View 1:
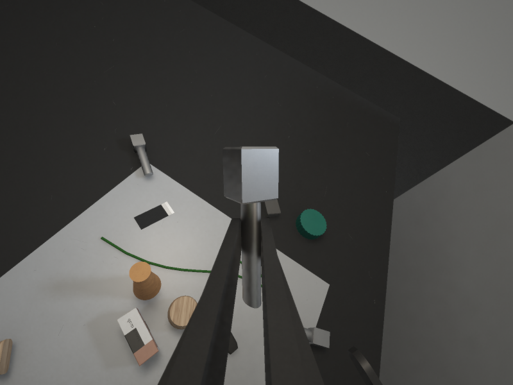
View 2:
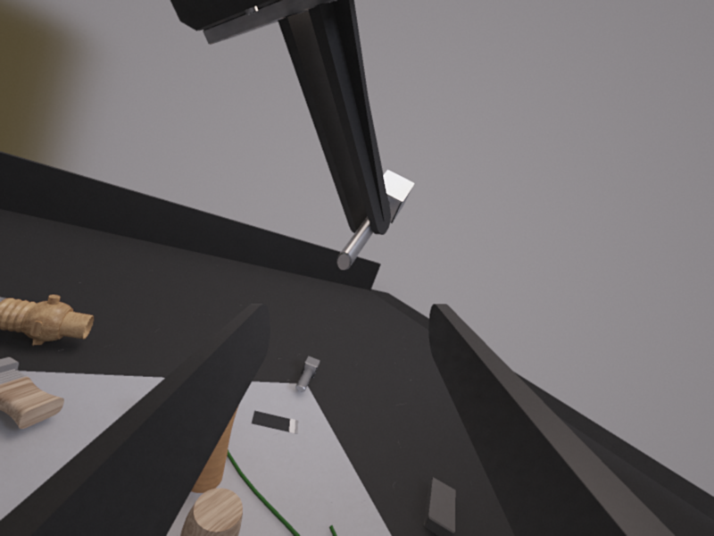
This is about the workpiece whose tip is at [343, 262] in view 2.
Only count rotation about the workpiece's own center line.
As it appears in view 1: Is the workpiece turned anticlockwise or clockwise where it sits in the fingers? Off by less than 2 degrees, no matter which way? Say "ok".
anticlockwise

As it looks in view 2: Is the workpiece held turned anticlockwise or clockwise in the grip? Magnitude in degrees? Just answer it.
clockwise, 32 degrees
